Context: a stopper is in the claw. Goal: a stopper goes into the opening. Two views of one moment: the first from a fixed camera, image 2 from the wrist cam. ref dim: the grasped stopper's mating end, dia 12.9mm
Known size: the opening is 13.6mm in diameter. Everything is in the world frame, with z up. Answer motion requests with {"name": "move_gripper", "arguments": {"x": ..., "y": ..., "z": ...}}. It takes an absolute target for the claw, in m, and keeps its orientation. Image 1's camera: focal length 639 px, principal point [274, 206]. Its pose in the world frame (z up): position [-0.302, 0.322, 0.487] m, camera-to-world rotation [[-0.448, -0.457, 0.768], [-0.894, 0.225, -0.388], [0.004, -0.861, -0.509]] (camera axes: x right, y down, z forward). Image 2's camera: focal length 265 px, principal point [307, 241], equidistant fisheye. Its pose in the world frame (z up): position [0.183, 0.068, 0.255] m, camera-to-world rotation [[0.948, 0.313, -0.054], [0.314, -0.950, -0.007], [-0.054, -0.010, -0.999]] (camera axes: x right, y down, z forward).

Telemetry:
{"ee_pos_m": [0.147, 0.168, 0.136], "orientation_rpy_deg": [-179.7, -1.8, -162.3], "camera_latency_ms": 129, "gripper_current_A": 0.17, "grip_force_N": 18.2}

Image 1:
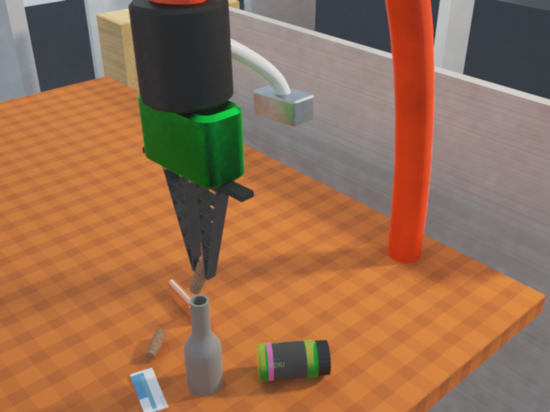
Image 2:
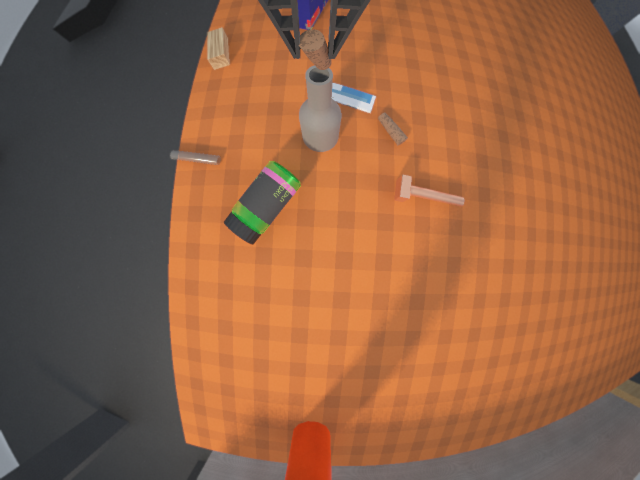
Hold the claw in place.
{"name": "move_gripper", "arguments": {"x": 0.147, "y": 0.168, "z": 0.136}}
